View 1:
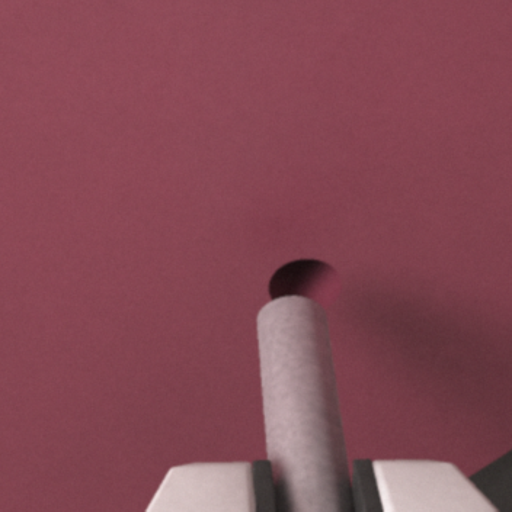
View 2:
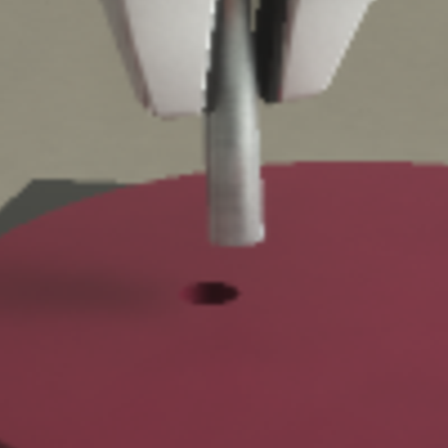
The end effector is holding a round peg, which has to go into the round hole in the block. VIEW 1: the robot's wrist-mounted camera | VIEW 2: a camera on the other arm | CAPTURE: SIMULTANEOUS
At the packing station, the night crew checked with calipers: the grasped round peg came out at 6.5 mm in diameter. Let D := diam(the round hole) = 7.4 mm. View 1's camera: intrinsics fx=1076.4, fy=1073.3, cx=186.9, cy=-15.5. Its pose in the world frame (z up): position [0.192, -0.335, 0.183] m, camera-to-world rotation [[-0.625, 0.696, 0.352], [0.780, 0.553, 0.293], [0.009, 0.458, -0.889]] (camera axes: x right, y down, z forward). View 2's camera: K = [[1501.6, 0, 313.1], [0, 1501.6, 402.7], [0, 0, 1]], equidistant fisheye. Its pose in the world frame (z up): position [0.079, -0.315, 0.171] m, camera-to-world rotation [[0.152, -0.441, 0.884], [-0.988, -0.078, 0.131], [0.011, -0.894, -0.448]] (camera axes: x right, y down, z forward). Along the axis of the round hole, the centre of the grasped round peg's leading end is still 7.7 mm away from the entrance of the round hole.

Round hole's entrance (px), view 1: (305, 286)
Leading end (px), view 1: (291, 319)
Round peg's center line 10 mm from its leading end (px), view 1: (302, 413)
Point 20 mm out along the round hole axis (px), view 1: (330, 454)
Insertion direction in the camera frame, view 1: [-0.01, -0.46, 0.89]
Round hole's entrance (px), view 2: (208, 293)
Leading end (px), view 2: (236, 238)
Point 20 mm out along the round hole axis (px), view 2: (206, 135)
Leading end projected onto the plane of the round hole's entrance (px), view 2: (237, 298)
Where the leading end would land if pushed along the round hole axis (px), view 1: (284, 262)
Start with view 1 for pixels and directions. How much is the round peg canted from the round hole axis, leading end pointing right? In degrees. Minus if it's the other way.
+0.9
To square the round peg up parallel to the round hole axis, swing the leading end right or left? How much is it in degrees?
0.9° left
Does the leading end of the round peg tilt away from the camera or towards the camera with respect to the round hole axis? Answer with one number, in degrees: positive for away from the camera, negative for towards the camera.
-5.4
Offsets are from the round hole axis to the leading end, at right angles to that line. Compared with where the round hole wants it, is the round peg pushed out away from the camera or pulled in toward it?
Pulled in
